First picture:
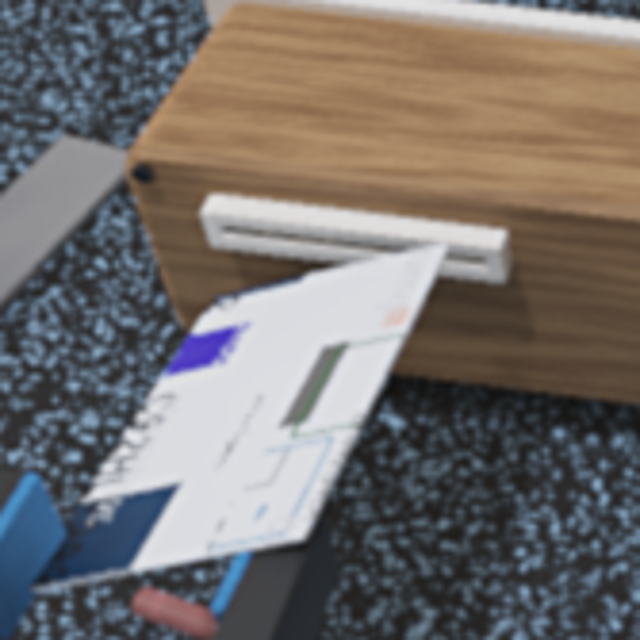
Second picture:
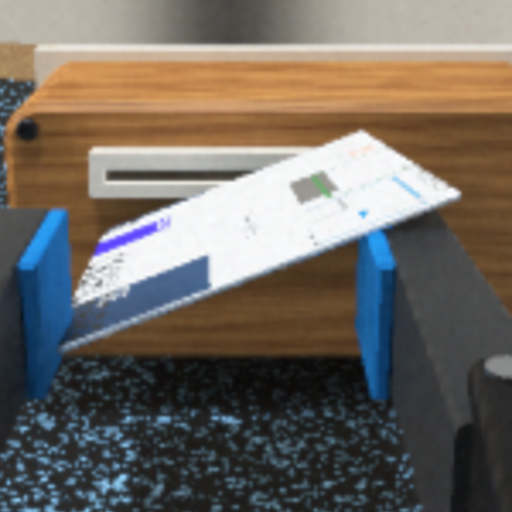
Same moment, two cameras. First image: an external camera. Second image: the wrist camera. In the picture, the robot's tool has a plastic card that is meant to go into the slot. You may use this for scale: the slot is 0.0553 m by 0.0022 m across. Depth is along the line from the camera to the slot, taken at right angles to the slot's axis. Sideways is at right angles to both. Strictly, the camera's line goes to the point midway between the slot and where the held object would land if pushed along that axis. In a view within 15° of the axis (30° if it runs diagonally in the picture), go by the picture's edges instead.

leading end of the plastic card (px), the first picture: (331, 271)
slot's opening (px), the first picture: (353, 247)
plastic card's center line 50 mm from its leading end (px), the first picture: (240, 428)
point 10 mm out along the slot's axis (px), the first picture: (336, 279)
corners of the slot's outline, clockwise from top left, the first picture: (222, 227), (483, 259), (485, 267), (224, 235)
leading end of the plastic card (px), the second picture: (234, 183)
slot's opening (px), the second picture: (241, 176)
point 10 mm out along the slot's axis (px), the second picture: (240, 189)
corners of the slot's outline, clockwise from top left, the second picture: (107, 171), (375, 171), (375, 181), (107, 181)
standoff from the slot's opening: 8.9 mm
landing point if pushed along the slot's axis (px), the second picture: (234, 171)
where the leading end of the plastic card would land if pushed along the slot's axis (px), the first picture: (346, 243)
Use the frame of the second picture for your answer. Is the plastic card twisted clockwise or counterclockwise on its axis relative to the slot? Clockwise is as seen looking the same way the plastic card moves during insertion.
counterclockwise
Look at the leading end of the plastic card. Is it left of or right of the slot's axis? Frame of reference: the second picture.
left
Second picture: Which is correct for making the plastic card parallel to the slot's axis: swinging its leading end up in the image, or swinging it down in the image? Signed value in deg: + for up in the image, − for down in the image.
8
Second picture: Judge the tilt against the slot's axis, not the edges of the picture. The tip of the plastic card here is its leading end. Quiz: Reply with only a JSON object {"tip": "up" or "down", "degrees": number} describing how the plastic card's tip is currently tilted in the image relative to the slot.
{"tip": "down", "degrees": 8}
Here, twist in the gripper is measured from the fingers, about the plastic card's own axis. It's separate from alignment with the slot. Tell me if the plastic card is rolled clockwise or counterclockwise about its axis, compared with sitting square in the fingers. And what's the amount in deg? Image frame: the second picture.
counterclockwise, 21°
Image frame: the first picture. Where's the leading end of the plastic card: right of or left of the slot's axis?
left
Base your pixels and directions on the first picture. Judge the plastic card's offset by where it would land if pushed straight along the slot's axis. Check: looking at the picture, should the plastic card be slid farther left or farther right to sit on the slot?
Farther right
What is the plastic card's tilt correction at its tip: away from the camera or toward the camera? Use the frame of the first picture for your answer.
The tip needs 8° toward the camera.
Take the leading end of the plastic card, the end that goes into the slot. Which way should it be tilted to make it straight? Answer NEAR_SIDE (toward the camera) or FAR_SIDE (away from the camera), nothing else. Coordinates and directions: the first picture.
NEAR_SIDE
